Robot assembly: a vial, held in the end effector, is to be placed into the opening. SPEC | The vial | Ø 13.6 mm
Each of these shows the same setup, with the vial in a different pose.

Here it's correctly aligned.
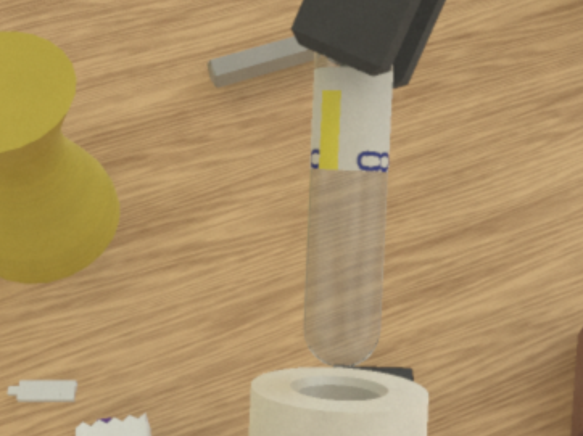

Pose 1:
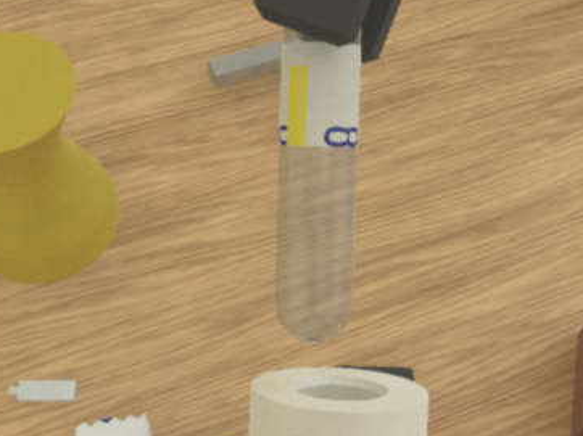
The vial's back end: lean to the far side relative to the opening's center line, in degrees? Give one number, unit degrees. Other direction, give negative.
-3
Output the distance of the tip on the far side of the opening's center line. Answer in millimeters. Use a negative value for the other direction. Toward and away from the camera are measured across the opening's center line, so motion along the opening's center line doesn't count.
+1
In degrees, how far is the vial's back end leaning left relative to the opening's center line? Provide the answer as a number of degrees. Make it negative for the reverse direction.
+1
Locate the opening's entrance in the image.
(339, 387)
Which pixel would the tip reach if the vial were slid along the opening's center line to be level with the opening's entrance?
(310, 384)
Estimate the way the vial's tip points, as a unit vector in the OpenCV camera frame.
[-0.03, 1.00, 0.08]

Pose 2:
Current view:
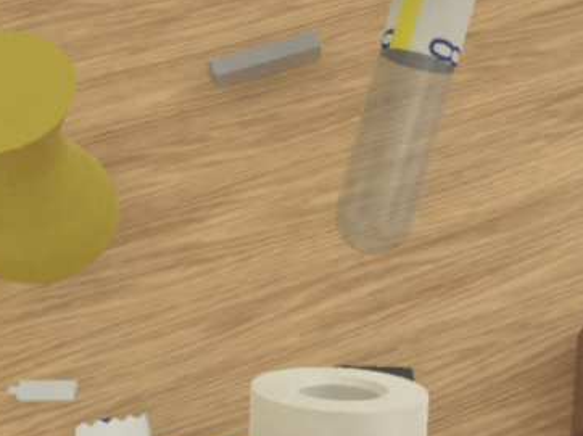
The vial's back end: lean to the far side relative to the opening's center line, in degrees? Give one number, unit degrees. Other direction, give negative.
+5
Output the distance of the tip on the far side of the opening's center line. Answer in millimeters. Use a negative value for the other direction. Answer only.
-2
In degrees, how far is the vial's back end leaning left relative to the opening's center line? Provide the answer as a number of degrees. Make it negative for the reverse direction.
-13
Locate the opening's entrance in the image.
(339, 387)
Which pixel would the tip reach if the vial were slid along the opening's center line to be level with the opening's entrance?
(357, 392)
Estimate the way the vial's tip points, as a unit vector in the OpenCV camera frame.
[-0.27, 0.96, -0.03]

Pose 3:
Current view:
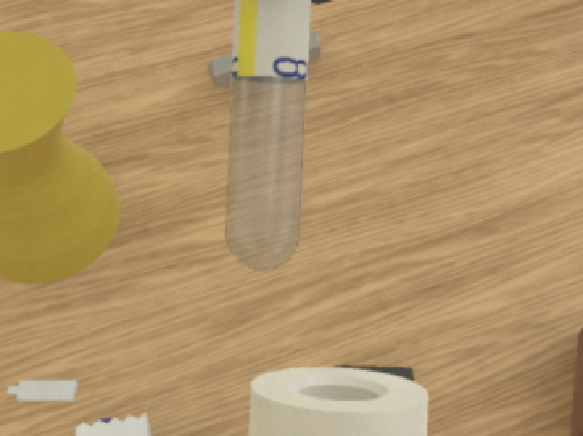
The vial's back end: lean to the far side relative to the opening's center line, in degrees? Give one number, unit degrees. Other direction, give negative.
0
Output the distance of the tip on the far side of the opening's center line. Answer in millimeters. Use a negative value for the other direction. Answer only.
+5
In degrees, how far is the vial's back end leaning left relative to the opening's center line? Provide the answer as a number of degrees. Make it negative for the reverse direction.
0
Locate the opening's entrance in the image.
(339, 387)
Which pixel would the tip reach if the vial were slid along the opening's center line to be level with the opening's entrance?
(256, 376)
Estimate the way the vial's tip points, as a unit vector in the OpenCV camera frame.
[-0.04, 1.00, 0.04]

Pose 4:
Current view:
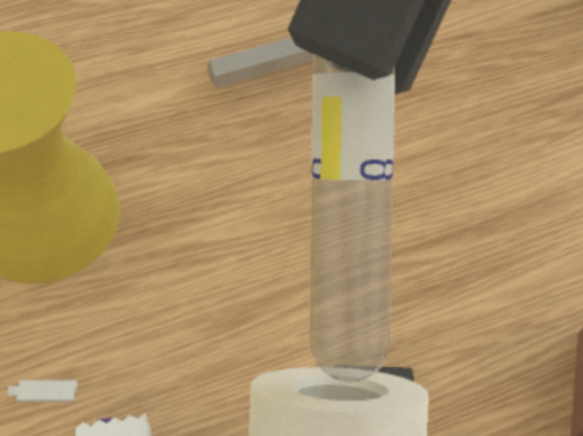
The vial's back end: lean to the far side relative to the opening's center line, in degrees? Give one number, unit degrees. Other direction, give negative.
-2
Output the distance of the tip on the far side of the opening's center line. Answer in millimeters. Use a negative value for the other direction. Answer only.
-4
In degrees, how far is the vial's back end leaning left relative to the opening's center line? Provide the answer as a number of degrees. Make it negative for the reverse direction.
+2
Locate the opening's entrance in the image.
(339, 387)
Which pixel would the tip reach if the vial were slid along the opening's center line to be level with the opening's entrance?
(348, 394)
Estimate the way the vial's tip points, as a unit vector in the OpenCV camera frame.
[-0.01, 1.00, 0.06]

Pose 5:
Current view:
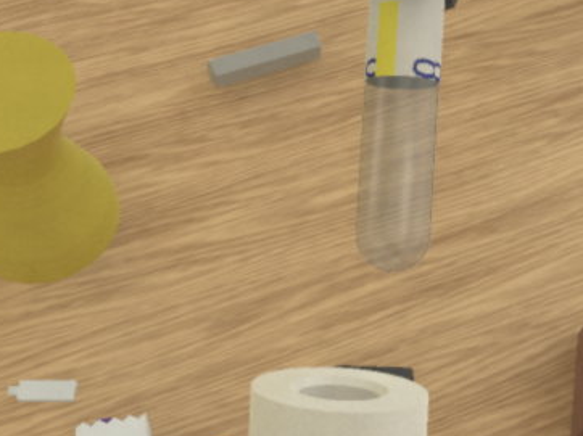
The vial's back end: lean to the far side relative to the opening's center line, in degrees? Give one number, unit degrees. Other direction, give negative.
+5
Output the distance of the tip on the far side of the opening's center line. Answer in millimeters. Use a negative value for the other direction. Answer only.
+5
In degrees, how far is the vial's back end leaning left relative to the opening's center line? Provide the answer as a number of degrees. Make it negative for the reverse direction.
-1
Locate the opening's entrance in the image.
(339, 387)
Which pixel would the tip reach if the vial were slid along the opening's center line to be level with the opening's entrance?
(385, 383)
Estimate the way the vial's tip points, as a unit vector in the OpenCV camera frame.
[-0.06, 1.00, -0.05]

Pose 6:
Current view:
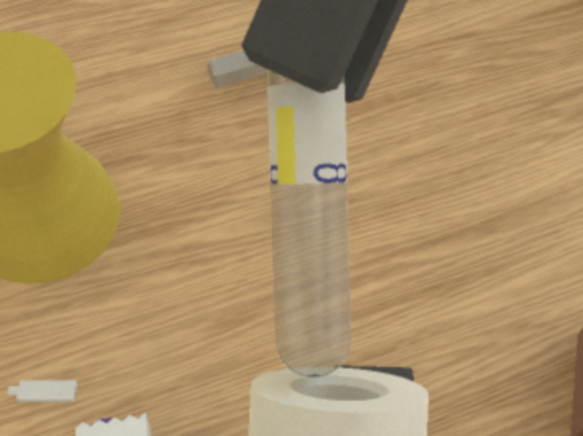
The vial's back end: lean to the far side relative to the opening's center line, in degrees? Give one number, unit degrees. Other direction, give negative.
+1
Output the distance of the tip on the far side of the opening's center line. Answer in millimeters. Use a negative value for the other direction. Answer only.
+2
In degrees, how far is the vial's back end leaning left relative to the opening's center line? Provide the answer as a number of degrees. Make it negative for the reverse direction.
+4
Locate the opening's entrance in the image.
(339, 387)
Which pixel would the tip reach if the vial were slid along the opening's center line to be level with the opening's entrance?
(313, 383)
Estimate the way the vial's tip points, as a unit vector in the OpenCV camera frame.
[0.03, 1.00, 0.02]

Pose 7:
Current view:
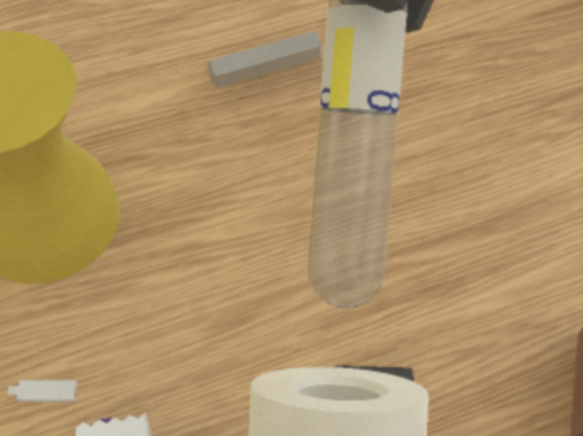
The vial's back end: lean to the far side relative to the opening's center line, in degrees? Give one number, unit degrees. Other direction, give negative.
0
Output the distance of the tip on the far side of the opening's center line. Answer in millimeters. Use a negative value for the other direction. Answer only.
0
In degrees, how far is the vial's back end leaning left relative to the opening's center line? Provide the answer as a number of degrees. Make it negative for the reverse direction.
-2
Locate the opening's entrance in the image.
(339, 387)
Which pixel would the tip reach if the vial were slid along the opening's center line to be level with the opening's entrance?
(339, 387)
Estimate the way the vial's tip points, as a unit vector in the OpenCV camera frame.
[-0.08, 1.00, 0.04]
